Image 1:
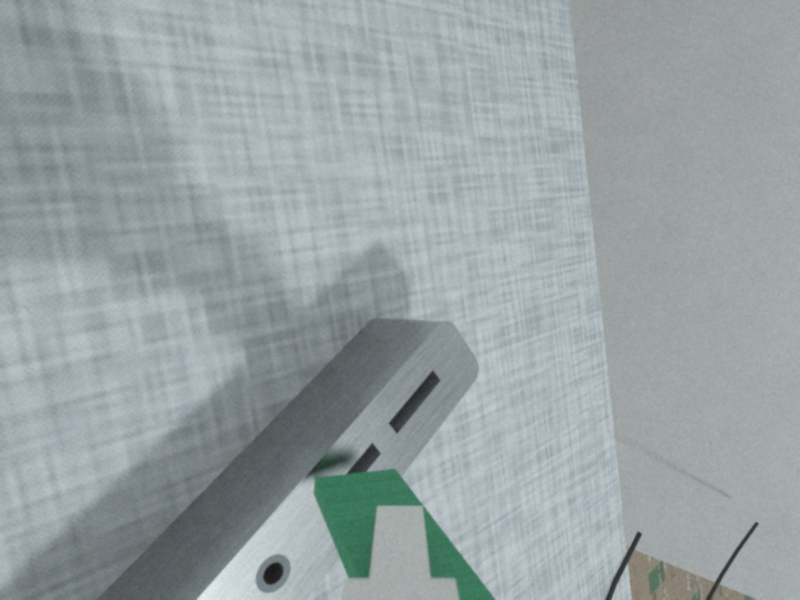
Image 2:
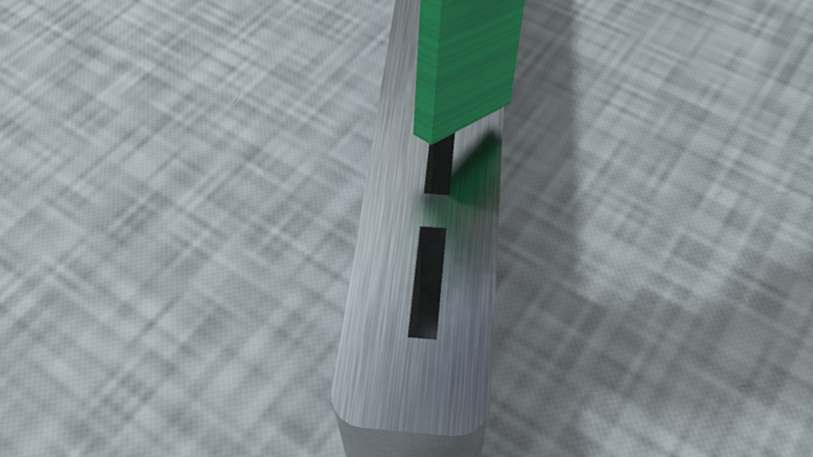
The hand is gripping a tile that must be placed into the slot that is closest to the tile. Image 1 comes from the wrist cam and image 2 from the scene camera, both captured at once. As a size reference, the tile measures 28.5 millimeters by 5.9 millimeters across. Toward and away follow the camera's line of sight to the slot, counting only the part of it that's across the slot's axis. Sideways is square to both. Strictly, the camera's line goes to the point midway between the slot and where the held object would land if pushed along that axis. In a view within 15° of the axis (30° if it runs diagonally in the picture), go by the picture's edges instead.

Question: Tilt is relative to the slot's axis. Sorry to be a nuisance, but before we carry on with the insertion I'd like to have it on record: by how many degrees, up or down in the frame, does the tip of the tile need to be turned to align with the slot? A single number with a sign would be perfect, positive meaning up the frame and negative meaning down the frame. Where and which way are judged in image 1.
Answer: -16.3°
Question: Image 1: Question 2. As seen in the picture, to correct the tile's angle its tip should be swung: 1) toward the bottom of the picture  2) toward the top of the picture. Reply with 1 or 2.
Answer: 1
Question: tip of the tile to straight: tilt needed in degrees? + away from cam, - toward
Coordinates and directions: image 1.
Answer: -6.8°
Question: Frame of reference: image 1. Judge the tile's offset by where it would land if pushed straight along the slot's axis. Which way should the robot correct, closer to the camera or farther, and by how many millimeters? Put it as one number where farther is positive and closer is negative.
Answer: +5.3 mm
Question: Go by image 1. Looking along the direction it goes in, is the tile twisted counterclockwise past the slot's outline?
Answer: No.
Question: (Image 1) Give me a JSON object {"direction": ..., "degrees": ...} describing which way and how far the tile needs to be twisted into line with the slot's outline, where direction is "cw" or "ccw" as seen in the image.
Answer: {"direction": "ccw", "degrees": 39.7}
